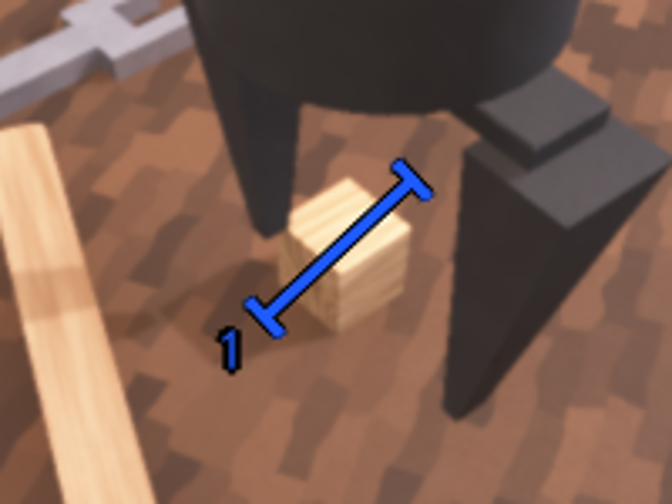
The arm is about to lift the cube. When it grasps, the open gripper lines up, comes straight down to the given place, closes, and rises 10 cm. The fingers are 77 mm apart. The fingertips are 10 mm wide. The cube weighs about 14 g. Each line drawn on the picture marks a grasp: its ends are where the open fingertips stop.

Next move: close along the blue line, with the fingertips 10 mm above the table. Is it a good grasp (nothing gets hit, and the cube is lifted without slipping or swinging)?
Yes
